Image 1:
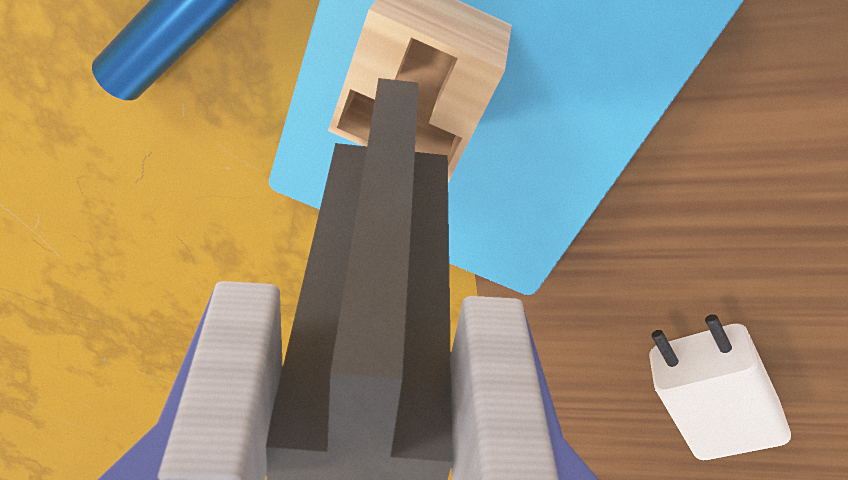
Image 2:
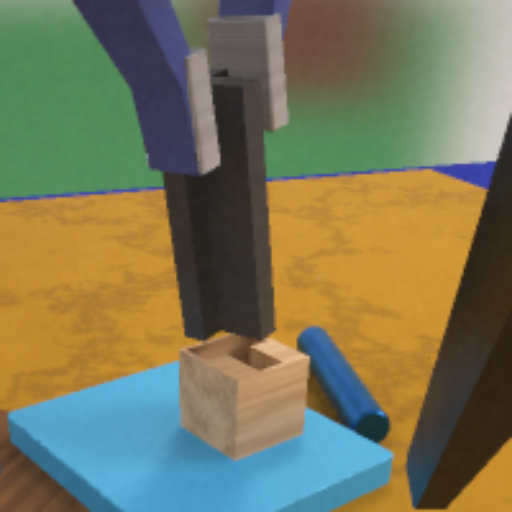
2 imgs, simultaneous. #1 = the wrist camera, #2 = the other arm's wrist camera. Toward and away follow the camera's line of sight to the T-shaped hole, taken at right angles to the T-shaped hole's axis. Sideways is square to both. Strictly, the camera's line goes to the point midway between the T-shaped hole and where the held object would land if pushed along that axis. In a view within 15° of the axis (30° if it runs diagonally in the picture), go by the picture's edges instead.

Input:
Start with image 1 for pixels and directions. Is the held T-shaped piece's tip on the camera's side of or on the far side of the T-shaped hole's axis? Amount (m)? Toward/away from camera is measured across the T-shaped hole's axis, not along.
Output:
0.005 m to the far side
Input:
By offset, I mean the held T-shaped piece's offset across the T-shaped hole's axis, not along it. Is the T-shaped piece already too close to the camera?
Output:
No
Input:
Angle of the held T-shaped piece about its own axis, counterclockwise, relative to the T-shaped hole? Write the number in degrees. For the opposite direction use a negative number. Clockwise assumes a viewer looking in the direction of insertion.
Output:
15
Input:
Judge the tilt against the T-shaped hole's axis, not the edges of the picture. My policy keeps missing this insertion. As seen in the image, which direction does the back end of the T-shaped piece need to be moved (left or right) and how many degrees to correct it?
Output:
Left, 9 degrees
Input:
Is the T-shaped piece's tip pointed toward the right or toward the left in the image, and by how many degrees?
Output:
Toward the left, 9°
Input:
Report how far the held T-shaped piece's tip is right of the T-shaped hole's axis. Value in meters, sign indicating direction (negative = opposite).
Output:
-0.001
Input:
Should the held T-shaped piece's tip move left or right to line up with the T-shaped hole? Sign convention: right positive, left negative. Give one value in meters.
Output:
0.001
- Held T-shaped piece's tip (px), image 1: (393, 132)
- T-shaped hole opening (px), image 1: (411, 102)
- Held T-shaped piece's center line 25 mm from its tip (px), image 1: (386, 193)
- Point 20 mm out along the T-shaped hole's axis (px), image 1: (395, 141)
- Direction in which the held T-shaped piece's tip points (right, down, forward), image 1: [0.02, -0.64, 0.76]
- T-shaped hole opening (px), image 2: (243, 352)
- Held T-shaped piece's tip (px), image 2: (237, 328)
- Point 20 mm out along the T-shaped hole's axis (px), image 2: (245, 300)
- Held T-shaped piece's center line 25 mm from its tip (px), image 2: (231, 263)
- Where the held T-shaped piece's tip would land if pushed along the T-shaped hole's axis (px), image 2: (237, 347)
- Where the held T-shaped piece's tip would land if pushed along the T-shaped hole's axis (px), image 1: (399, 118)
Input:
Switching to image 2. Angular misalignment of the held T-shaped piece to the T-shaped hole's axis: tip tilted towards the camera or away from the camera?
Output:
Away
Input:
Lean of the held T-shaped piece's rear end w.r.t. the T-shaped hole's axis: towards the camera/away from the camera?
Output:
Towards
